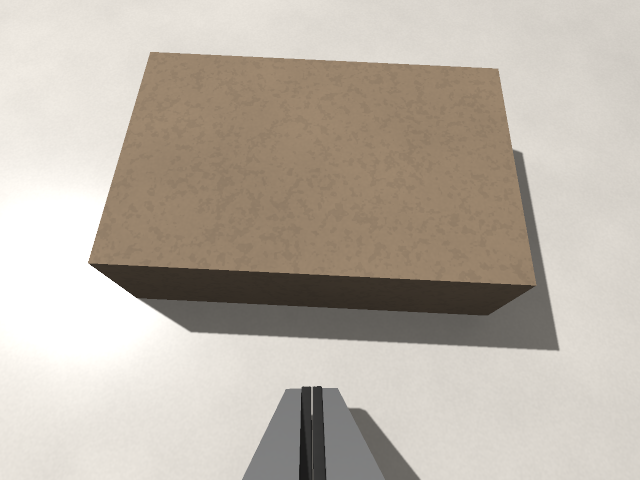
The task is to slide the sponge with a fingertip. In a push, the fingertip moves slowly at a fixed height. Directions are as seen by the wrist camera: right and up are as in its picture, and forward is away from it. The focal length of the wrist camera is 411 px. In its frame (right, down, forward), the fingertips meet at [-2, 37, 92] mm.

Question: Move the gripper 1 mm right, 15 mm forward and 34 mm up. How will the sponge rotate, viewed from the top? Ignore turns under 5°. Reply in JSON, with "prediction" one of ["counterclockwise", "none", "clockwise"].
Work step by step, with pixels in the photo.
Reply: The push goes from [311, 402] to [316, 248].
In the photo, it goes mostly up.
The center of mass is at [317, 183]. Projected to the push's height, it's at [317, 193].
The push's line passes through the center of mass.
Pushing up, through the center of mass, slides it with almost no turn.
Answer: {"prediction": "none"}

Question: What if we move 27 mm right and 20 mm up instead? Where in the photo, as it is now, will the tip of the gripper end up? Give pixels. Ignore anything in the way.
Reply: [430, 314]

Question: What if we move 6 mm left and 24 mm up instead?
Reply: [285, 295]
